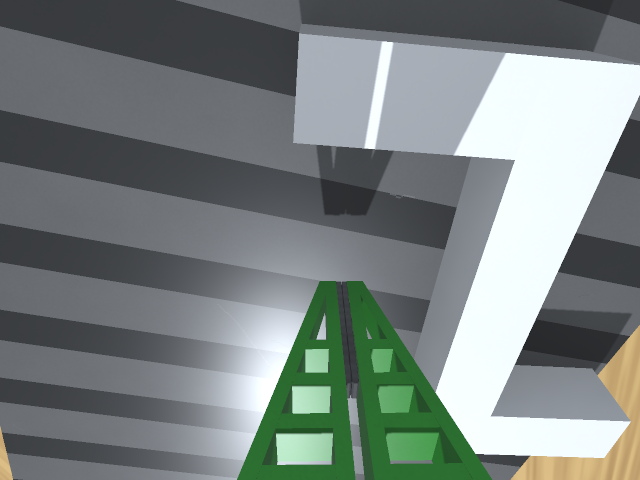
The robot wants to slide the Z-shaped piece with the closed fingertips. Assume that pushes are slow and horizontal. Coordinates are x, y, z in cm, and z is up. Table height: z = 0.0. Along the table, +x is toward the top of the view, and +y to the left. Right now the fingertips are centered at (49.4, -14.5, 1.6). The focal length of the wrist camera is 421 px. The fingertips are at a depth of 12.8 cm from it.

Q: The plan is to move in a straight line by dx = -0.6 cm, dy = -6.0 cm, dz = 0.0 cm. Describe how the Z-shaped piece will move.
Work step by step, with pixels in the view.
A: The push goes from (340, 288) to (532, 300).
In the view, it goes mostly right.
The center of mass is at (485, 288). Projected to the push's height, it's at (489, 295).
The push's line passes through the center of mass.
Pushing right, through the center of mass, slides it with almost no turn.
Answer: It slides along with almost no turn.

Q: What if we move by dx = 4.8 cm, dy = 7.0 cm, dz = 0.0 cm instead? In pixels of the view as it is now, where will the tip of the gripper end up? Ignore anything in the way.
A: (58, 133)
